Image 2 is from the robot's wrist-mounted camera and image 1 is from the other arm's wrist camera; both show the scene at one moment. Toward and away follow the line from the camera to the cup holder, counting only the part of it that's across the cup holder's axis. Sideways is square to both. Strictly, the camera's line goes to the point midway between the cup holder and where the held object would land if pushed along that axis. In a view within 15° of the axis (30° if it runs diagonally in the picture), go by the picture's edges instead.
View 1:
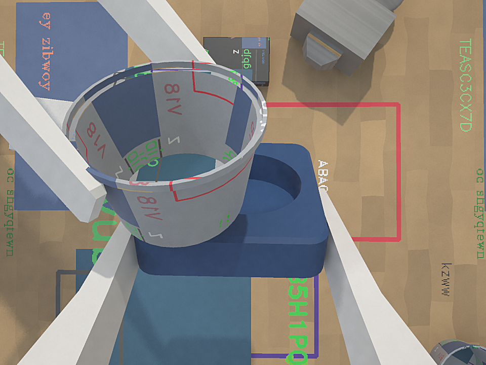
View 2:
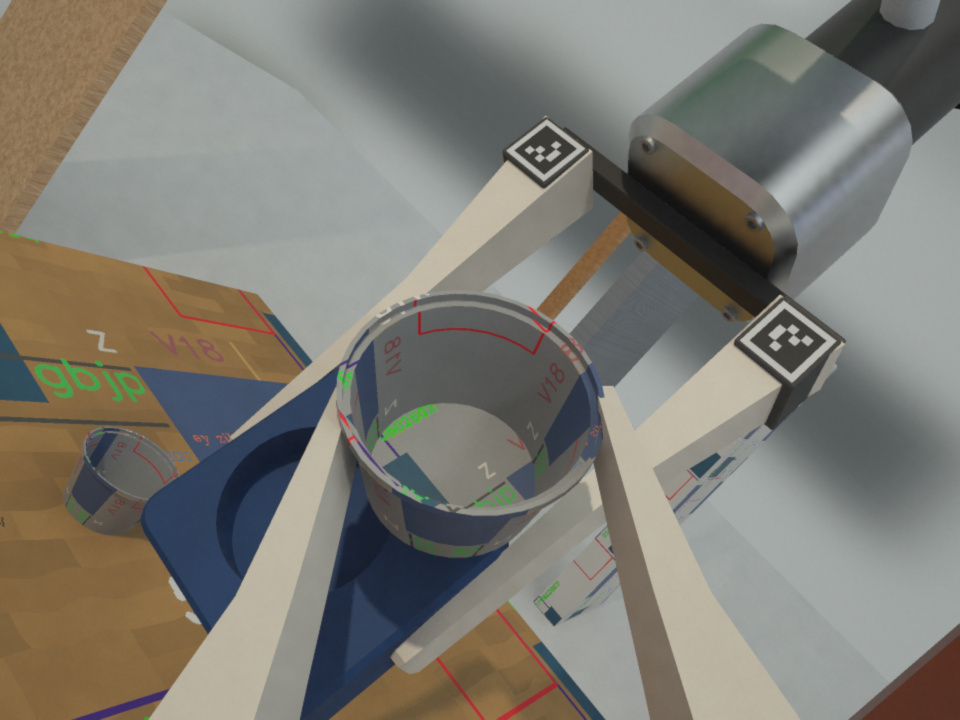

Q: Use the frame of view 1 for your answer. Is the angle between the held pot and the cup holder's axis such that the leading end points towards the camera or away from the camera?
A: Away
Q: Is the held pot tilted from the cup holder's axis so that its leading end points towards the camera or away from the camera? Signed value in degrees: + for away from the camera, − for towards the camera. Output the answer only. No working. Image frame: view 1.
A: 13
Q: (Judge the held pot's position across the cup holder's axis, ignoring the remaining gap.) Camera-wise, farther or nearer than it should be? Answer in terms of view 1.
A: Nearer
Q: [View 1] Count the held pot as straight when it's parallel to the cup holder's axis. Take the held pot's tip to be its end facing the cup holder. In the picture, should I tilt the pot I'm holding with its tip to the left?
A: Yes
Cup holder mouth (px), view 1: (246, 180)
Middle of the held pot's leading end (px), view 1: (181, 195)
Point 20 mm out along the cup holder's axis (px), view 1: (247, 132)
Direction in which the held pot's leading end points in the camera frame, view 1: [0.02, 0.70, 0.72]
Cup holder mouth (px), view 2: (306, 507)
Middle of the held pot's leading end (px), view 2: (452, 474)
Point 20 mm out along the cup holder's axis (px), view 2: (285, 472)
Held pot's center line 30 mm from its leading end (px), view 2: (473, 394)
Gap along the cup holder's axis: 12.2 mm
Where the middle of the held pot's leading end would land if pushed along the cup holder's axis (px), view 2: (456, 496)
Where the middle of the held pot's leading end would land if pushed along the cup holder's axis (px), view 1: (183, 227)
